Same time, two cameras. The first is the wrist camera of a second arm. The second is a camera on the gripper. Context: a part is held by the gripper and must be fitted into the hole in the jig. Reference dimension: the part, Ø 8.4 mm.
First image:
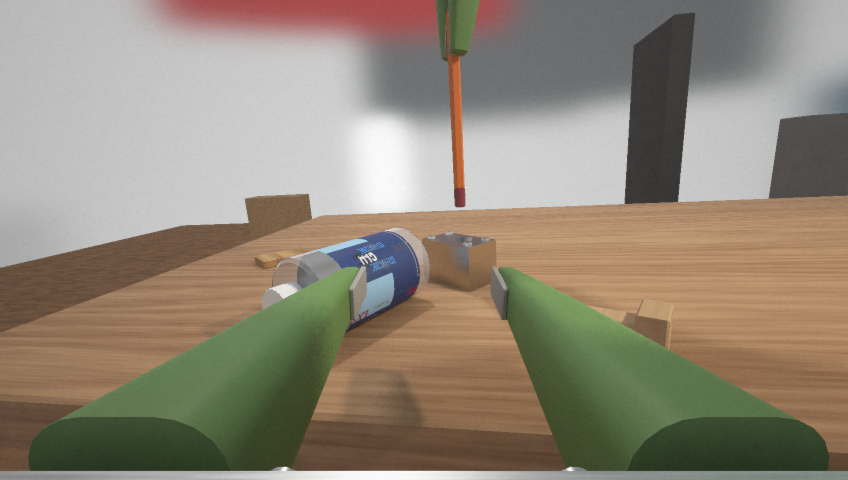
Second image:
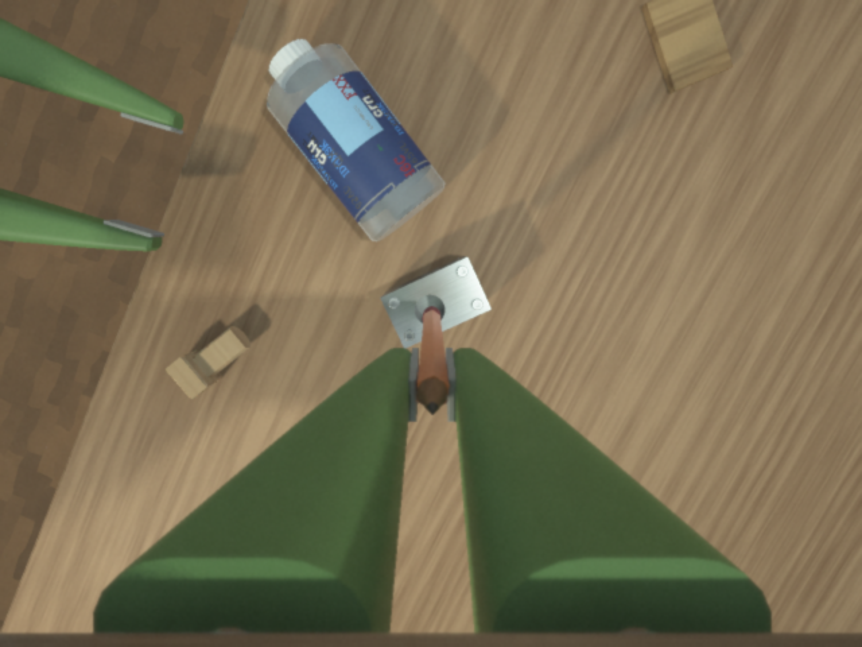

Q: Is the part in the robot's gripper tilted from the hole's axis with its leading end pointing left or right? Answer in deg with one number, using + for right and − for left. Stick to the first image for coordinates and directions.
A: 0
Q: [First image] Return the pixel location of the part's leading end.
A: (460, 206)
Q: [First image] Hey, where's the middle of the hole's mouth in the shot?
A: (463, 239)
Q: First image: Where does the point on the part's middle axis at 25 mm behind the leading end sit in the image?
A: (458, 173)
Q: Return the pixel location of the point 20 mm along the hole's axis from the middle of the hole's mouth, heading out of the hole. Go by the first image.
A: (462, 213)
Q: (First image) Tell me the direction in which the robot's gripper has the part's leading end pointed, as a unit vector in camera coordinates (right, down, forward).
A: [0.06, 0.97, 0.22]
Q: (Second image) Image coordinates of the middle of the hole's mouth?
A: (429, 310)
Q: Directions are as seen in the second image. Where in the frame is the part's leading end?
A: (431, 314)
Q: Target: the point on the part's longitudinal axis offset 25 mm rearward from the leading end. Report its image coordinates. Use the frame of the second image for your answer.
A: (431, 322)
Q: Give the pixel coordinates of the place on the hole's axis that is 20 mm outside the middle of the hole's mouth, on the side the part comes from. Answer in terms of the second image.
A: (429, 315)
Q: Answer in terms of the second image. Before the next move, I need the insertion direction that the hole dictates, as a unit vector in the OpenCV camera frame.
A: [0.00, -0.14, 0.99]
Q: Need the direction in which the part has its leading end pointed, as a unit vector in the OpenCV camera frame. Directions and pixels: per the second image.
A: [0.00, -0.14, 0.99]
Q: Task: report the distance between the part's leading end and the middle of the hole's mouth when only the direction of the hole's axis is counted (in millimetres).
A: 25.0 mm
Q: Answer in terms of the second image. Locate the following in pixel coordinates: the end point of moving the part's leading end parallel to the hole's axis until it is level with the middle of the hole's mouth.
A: (431, 308)
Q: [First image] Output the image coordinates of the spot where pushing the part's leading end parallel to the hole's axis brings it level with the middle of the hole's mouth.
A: (461, 239)
